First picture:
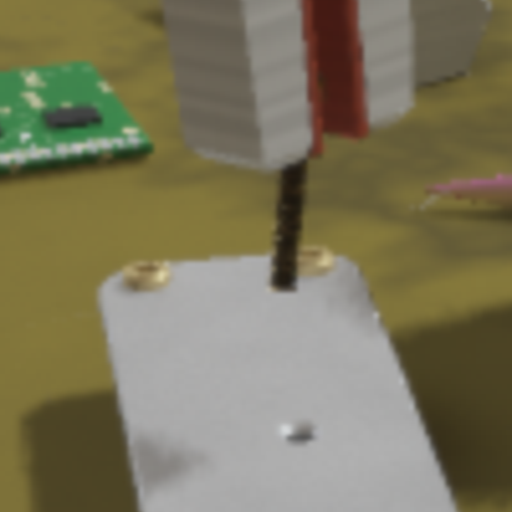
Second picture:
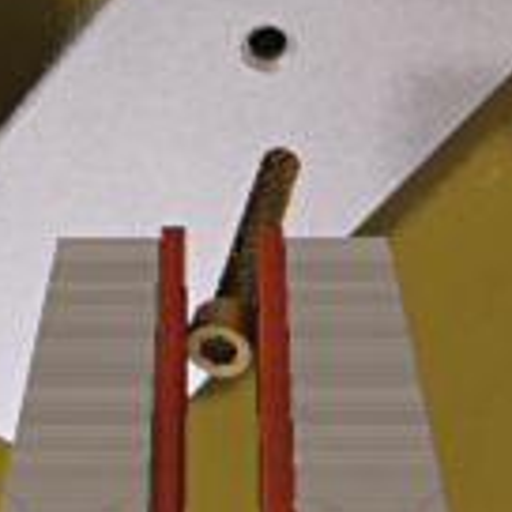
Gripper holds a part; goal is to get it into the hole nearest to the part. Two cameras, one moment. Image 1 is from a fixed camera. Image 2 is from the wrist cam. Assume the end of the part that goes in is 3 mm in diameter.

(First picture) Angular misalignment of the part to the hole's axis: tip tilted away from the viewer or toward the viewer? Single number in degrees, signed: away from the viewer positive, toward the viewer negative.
-9

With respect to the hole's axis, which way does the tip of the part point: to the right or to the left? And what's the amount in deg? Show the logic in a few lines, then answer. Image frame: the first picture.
Tip at (281, 289)
10 mm back along its center line: (291, 191)
If it were straight, that would be at (277, 195)
The difference has a component of 14.0 px to the right
At about 10.11 px/mm, that's 14.0 / 10.11 = 1.4 mm
Its tail end leans asin(1.4 / 10) = 8° that way, so its tip points to the left
=> left, 8°
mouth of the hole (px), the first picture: (299, 432)
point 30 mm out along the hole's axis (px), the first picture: (287, 152)
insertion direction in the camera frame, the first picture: [0.04, 0.96, 0.28]
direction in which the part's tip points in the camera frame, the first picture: [-0.09, 0.99, 0.12]
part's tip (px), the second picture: (281, 162)
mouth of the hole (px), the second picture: (268, 48)
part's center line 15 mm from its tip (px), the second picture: (240, 286)
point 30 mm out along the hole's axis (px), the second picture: (278, 270)
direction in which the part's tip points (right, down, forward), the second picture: [0.21, -0.63, 0.74]
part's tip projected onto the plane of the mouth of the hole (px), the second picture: (275, 59)
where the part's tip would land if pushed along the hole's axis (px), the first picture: (288, 431)

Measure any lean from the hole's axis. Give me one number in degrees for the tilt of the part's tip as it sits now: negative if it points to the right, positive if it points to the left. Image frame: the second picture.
-12°

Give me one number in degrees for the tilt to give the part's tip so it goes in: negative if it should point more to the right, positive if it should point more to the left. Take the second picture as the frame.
+12°
